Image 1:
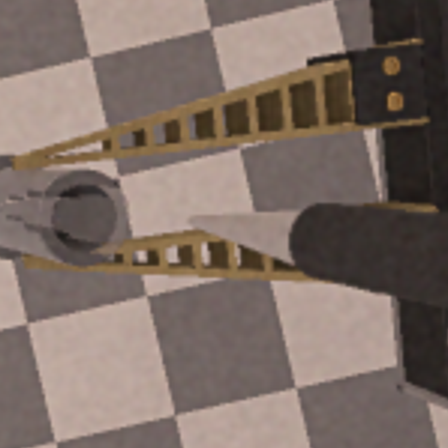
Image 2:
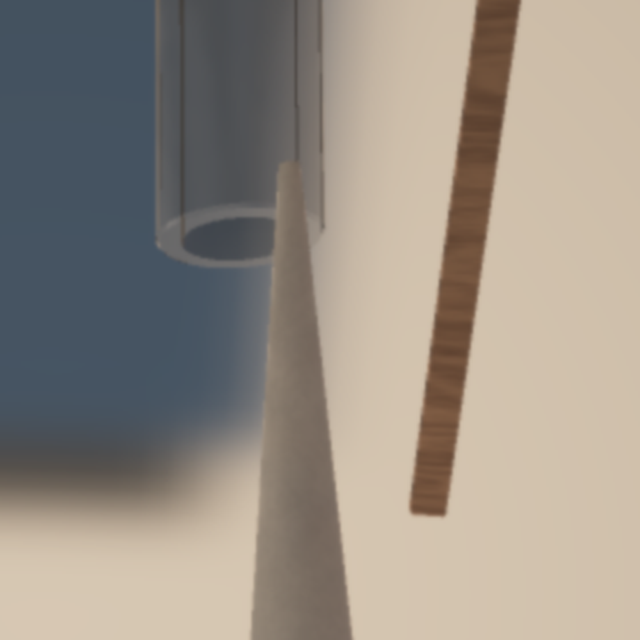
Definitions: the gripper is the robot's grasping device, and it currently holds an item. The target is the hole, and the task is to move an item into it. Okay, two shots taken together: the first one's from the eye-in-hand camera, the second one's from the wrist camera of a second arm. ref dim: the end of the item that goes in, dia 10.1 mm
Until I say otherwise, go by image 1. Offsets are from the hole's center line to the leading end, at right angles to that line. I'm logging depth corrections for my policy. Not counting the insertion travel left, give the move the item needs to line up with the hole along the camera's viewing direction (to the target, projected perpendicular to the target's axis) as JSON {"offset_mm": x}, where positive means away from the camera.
{"offset_mm": -22}
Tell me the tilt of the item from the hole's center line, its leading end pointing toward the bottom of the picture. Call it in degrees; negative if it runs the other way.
-1
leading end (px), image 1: [192, 220]
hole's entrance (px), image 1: [84, 218]
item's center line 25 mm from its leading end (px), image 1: [248, 229]
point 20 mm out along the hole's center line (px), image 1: [120, 223]
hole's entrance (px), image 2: [239, 239]
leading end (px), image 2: [289, 165]
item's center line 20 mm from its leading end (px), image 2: [294, 374]
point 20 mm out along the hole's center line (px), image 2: [240, 412]
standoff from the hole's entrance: 1 mm
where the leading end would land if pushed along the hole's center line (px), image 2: [289, 152]
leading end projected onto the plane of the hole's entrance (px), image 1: [189, 220]
